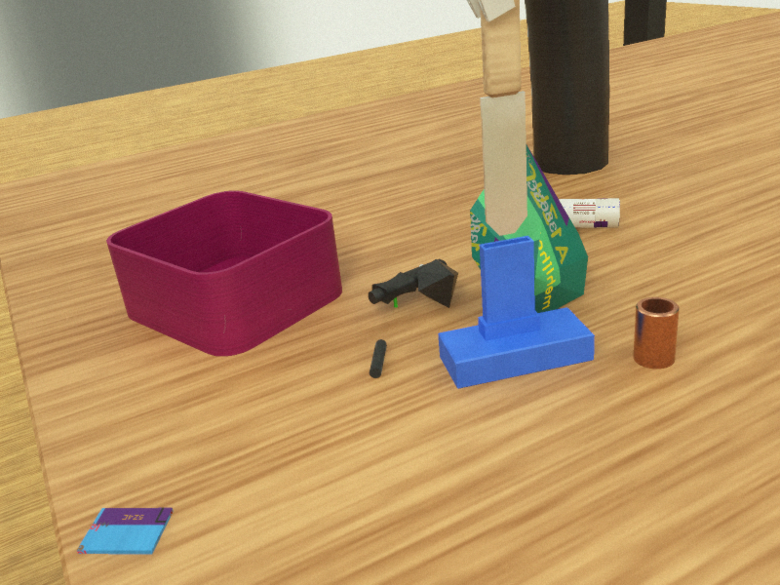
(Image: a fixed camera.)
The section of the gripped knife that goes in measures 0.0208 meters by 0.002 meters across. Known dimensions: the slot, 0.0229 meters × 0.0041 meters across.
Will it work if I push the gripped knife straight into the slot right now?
Yes. It's lined up and straight, so guide it straight in.
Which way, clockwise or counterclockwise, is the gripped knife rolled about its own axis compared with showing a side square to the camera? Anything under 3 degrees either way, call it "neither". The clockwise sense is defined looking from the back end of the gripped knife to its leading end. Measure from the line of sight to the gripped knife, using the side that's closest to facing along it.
counterclockwise
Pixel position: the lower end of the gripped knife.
(506, 234)
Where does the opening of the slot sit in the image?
(506, 242)
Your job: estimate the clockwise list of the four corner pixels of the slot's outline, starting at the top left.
(483, 244), (526, 236), (529, 239), (485, 247)
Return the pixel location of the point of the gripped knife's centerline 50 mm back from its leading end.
(503, 134)
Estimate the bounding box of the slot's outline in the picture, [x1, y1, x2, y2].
[483, 236, 529, 247]
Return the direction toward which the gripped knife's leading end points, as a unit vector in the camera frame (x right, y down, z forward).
[0.10, 0.89, 0.45]
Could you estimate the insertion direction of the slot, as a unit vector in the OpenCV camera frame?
[0.10, 0.89, 0.45]
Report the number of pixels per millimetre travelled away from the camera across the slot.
0.8
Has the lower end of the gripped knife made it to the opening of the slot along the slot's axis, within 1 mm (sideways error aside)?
no
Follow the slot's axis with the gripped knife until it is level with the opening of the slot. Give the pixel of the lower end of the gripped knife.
(507, 241)
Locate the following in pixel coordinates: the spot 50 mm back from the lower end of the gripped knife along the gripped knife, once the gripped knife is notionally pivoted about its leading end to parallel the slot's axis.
(503, 134)
